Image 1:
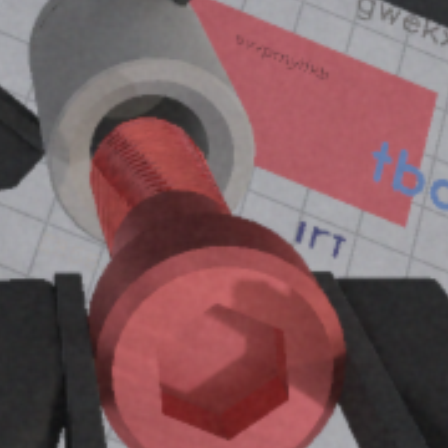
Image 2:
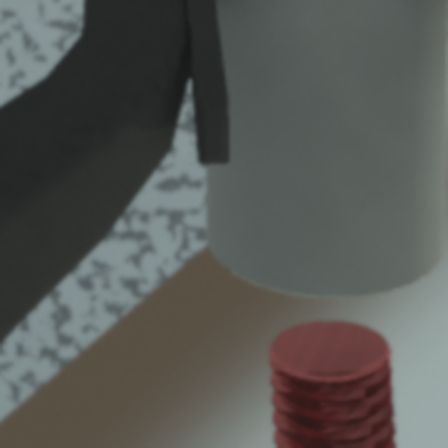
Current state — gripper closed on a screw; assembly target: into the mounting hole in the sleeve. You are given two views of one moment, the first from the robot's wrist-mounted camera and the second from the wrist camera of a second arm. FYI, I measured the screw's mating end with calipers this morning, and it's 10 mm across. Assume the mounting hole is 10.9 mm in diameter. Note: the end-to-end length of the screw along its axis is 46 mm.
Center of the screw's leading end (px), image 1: [146, 172]
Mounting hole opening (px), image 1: [151, 158]
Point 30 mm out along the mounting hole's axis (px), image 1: [199, 301]
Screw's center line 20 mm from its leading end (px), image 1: [173, 244]
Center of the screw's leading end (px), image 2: [328, 345]
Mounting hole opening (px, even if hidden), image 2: [323, 243]
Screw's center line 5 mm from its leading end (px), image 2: [332, 405]
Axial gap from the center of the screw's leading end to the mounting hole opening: 8 mm
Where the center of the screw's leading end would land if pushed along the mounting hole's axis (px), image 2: [330, 255]
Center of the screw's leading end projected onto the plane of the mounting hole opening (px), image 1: [136, 141]

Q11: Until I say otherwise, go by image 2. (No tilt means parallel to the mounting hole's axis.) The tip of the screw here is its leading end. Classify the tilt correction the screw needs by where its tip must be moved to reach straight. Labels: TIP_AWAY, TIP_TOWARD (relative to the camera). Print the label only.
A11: TIP_TOWARD

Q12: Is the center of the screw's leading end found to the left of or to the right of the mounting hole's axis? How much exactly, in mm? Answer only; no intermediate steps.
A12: 1 mm right

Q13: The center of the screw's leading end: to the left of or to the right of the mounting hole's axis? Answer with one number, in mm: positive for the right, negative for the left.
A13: 1

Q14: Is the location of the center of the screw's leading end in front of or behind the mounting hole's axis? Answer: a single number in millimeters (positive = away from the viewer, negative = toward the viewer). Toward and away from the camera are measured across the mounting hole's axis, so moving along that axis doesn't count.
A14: -2

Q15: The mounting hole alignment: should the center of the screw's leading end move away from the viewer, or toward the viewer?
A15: Away

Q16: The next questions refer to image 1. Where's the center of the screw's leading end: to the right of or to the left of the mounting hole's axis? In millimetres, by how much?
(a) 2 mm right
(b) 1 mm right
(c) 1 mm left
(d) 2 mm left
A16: c

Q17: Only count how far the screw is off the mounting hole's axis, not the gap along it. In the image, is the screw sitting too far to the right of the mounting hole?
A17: No
